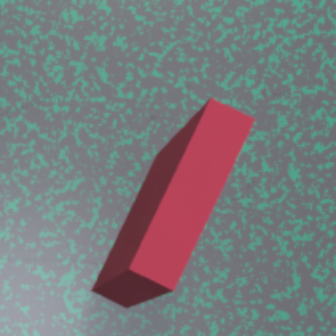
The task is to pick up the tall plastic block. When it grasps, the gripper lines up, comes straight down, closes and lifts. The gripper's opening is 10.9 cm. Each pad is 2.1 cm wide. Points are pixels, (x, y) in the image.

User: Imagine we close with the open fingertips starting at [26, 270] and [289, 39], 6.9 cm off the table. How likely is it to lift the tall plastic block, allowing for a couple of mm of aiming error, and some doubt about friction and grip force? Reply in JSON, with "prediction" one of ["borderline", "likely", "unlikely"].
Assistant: {"prediction": "borderline"}
